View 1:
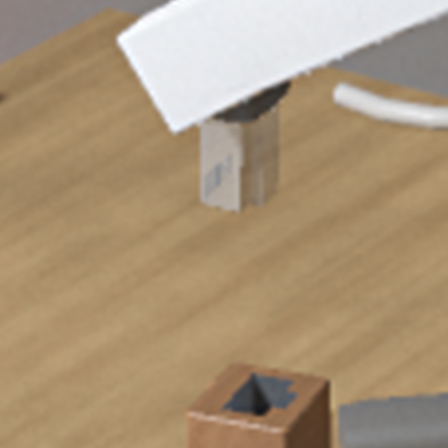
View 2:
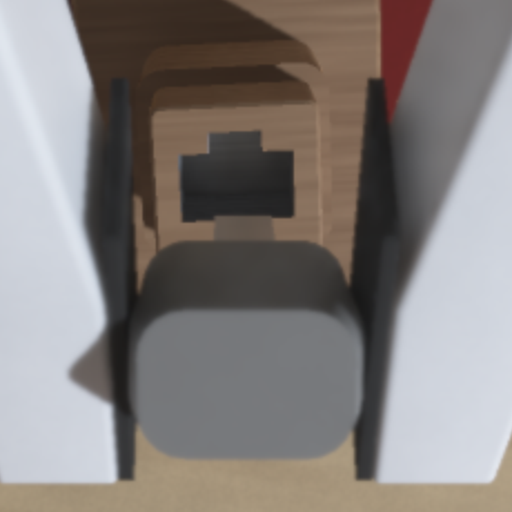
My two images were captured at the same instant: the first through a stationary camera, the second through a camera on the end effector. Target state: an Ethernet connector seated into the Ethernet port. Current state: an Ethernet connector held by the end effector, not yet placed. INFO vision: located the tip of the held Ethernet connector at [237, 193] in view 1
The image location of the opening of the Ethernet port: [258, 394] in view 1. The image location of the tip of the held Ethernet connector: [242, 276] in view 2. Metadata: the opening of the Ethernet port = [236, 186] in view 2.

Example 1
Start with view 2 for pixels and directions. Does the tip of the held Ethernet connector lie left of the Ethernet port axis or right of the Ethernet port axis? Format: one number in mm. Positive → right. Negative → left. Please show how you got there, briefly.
Tip at [242, 276], Ethernet port at [236, 186]
Gap along the axis ≈ 33.6 mm
Pushed straight in, it lands at [237, 204]
Its miss has a component of 1.0 px right
Scale that way ≈ 9.3 px/mm
Offset = 1.0 / 9.3 = 0.1 mm
So: 0.1

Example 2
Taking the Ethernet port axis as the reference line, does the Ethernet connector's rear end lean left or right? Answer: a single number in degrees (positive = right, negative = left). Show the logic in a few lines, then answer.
Tip at [242, 276]
30 mm back along its center line: [245, 348]
If it were straight, that would be at [249, 372]
The difference has a component of 4.6 px left
At about 13.67 px/mm, that's 4.6 / 13.67 = 0.3 mm
Its rear end leans asin(0.3 / 30) = 1° that way, so its tip points right
So: -1

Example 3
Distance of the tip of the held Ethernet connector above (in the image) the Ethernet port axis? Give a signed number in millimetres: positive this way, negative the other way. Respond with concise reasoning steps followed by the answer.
Tip at [242, 276], Ethernet port at [236, 186]
Gap along the axis ≈ 33.6 mm
Pushed straight in, it lands at [237, 204]
Its miss has a component of 17.6 px down in the image
Scale that way ≈ 9.24 px/mm
Offset = 17.6 / 9.24 = 1.9 mm
So: -1.9
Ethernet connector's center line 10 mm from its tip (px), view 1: [238, 131]
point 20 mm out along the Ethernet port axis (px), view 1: [252, 278]
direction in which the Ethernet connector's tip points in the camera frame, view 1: [-0.02, 0.82, 0.57]
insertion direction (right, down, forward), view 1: [0.04, 0.83, 0.56]
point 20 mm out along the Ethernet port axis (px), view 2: [239, 224]
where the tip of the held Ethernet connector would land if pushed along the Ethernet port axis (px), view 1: [246, 393]

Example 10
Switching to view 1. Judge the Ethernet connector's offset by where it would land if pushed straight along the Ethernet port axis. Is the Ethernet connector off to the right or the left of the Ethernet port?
It's off to the left.
